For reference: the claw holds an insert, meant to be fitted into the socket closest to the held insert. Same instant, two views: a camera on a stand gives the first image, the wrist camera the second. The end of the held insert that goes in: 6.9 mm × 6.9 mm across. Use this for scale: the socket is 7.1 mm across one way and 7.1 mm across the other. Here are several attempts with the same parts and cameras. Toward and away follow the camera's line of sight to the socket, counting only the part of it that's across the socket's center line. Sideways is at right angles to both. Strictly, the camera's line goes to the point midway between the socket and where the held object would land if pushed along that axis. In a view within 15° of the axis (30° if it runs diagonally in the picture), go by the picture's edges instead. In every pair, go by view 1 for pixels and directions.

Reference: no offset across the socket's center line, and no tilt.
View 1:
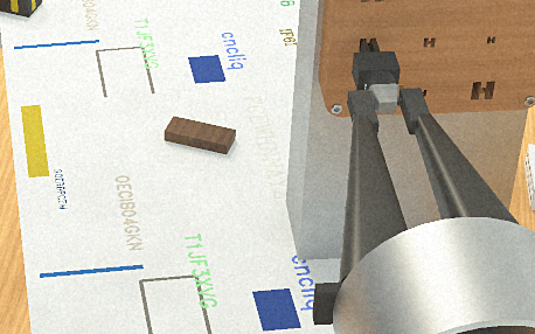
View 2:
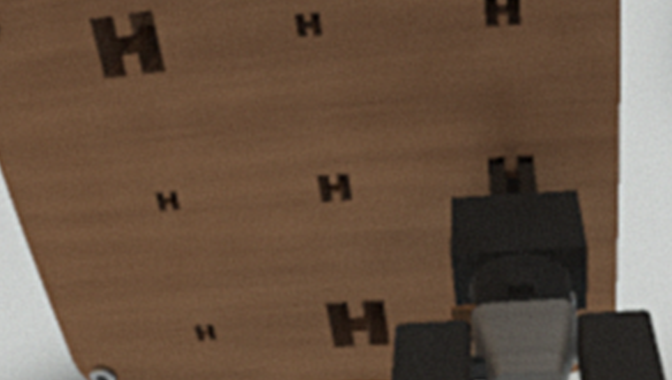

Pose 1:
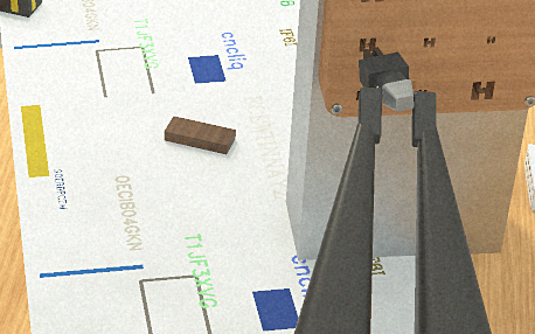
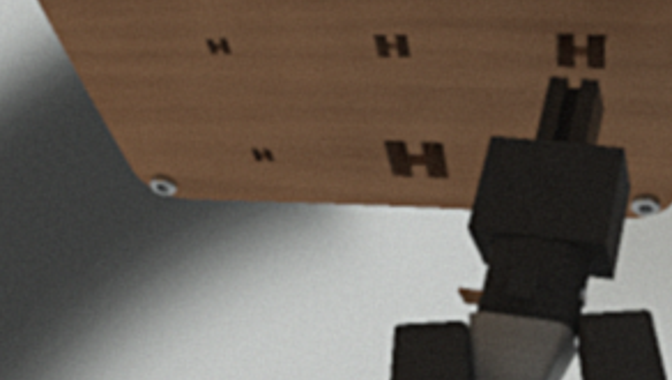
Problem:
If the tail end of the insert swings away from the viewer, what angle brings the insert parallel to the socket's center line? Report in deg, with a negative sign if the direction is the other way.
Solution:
5
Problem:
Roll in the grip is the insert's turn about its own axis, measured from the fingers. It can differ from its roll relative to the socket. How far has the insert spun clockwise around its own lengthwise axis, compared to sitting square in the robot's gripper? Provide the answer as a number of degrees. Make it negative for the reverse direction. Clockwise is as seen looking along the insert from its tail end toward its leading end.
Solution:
-10
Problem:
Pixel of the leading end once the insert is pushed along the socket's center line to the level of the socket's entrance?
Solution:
[367, 45]
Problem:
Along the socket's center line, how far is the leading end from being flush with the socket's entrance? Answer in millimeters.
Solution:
7.8 mm
